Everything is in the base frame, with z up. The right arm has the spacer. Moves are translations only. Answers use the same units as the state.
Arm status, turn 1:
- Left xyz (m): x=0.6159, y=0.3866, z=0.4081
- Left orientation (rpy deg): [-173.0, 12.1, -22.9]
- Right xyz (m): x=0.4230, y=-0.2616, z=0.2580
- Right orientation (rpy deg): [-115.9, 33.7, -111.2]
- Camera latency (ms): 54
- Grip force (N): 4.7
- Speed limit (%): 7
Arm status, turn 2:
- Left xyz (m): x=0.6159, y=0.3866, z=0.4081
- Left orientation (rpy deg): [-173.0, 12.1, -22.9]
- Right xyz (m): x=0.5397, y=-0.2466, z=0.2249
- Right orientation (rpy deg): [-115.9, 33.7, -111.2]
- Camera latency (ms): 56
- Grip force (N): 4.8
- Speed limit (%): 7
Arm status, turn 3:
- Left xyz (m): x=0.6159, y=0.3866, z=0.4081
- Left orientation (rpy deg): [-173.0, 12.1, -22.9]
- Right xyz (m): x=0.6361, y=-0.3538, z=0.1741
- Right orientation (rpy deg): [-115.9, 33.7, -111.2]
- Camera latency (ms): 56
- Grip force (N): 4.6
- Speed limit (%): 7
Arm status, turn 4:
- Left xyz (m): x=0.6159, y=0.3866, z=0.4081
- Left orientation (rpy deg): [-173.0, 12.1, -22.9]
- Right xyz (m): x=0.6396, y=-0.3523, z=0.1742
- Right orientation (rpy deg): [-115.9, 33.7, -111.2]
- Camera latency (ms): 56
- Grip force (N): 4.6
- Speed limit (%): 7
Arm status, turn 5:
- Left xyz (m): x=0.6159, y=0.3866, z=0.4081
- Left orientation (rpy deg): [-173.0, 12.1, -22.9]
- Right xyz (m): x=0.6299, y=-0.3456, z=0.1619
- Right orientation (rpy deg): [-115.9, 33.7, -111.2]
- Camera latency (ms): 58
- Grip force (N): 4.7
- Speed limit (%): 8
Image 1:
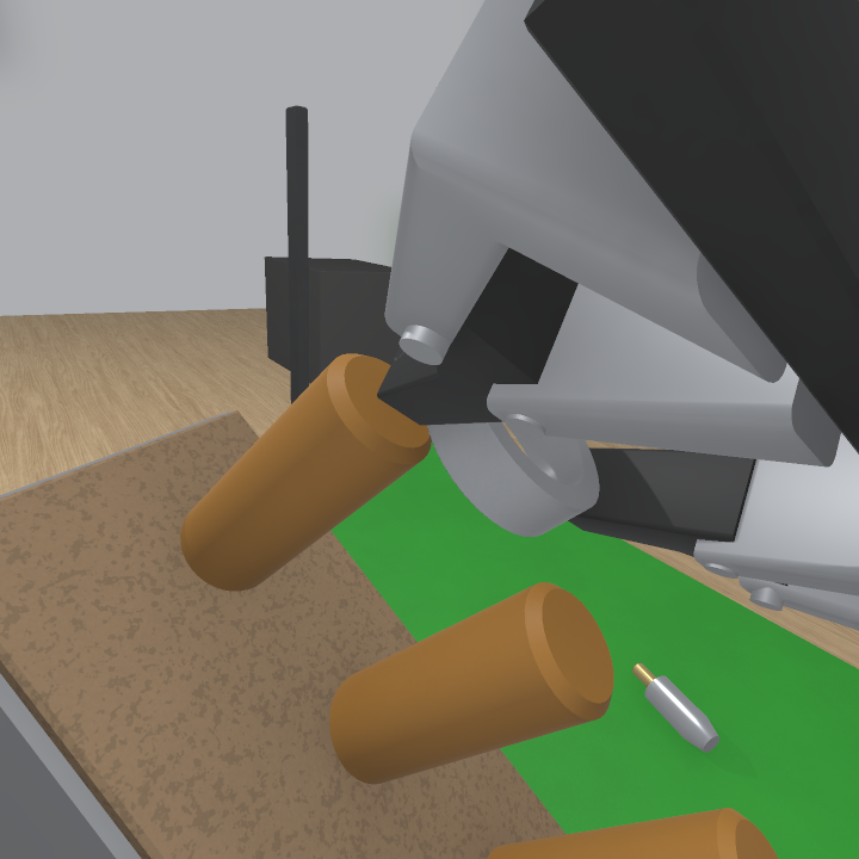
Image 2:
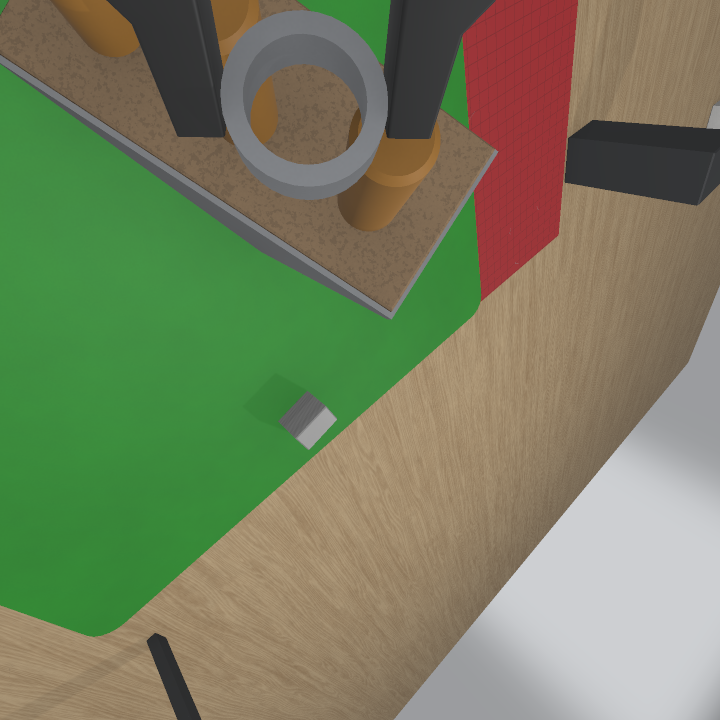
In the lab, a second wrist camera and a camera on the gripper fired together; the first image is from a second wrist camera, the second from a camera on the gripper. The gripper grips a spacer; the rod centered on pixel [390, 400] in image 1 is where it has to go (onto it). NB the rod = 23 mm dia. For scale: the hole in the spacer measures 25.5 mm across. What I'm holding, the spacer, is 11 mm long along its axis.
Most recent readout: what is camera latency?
58 ms

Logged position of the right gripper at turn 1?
x=0.4230, y=-0.2616, z=0.2580

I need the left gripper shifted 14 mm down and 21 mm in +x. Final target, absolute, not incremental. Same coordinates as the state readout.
x=0.6369, y=0.3866, z=0.3941
